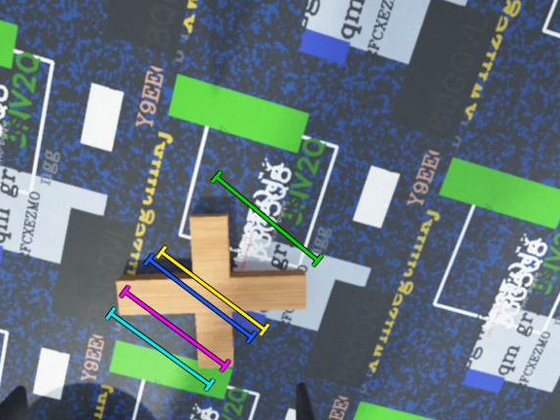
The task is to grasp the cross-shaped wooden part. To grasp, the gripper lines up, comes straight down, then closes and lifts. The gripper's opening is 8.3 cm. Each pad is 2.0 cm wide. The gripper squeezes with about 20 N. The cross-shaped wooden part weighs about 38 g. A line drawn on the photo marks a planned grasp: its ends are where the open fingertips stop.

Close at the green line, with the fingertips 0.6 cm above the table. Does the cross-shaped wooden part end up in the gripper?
No
